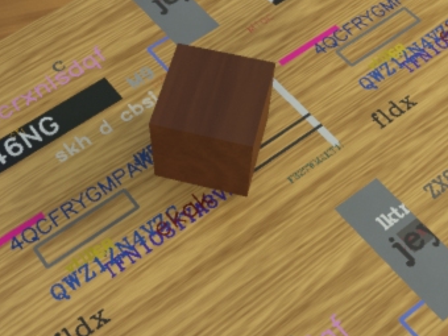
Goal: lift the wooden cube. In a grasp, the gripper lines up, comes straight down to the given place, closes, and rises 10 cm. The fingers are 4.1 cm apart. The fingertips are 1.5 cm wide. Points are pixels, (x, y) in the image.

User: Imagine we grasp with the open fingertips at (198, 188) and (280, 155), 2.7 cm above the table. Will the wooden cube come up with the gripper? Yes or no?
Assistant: No
